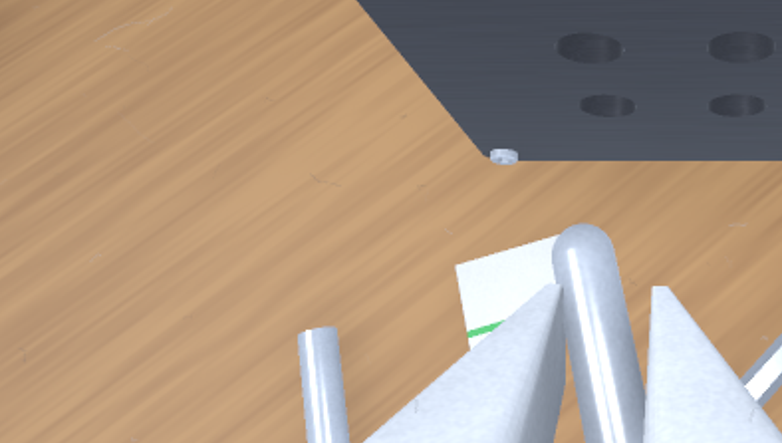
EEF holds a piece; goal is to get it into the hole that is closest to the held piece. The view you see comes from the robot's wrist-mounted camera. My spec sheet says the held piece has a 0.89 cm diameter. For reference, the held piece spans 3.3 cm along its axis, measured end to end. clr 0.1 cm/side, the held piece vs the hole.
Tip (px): (577, 225)
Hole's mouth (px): (589, 48)
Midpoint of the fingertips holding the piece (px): (608, 333)
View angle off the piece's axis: 75 degrees
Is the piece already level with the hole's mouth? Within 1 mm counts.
No
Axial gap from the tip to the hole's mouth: 28.7 mm
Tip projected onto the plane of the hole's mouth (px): (588, 47)
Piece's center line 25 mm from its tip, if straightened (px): (564, 413)
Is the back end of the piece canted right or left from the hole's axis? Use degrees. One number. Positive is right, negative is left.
15
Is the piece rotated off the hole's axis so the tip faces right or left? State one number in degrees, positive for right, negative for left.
-15
